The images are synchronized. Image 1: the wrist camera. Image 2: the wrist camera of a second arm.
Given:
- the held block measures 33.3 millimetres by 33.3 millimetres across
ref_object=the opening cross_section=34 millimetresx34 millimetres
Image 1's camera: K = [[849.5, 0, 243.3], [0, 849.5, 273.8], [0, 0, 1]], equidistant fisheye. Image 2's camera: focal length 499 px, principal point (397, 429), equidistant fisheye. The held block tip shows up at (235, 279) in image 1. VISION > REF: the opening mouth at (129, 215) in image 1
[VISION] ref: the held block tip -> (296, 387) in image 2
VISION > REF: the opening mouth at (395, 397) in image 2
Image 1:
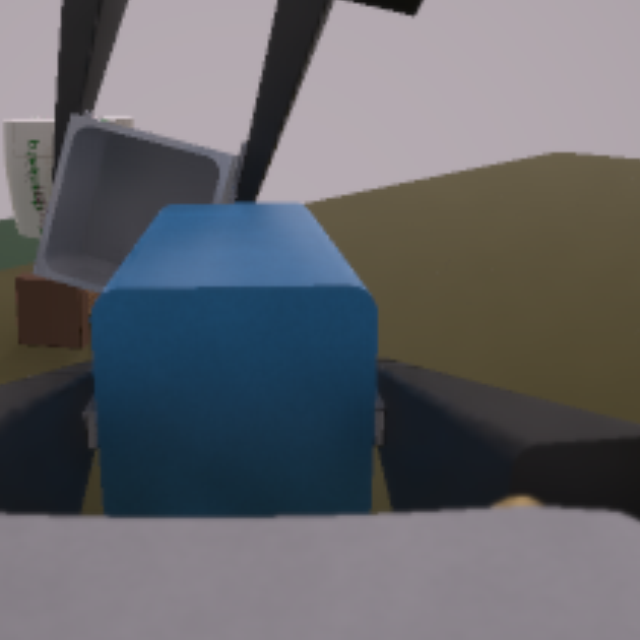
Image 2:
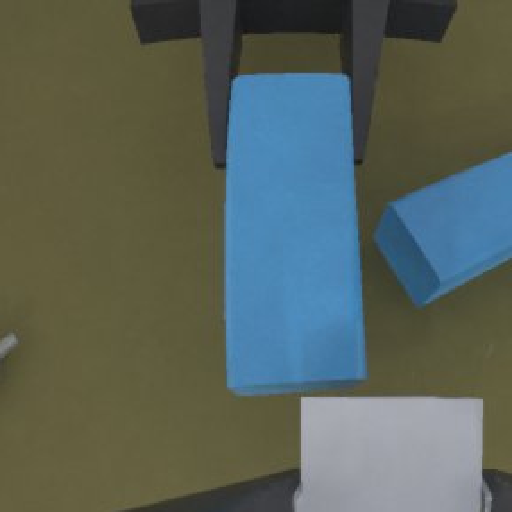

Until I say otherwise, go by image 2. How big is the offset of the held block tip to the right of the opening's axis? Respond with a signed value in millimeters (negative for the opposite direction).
-24.8
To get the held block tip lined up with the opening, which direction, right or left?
right
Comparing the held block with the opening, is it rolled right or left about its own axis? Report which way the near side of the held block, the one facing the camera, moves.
right
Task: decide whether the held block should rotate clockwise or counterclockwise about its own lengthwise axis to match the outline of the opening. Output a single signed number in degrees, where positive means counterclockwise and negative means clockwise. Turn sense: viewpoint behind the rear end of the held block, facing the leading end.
-16
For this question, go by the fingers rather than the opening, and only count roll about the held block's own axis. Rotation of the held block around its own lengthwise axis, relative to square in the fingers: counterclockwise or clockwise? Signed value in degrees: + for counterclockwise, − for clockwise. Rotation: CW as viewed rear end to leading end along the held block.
0
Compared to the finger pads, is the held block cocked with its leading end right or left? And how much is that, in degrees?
0°
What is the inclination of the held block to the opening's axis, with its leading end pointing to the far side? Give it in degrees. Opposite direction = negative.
-4
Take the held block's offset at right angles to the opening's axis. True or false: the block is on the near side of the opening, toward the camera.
False
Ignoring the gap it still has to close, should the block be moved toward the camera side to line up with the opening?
Yes
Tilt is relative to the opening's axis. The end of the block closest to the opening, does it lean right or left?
It leans right.
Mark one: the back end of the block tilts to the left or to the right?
left
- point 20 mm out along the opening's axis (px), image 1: (110, 220)
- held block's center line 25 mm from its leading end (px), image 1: (235, 305)
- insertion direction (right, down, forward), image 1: [0.06, -0.12, 0.99]
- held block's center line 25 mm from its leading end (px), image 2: (292, 294)
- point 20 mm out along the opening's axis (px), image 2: (396, 314)
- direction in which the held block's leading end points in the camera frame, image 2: [0.07, 1.00, 0.02]
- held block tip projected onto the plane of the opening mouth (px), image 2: (296, 396)
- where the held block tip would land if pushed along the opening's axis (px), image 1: (235, 278)
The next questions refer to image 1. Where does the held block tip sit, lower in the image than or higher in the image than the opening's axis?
lower
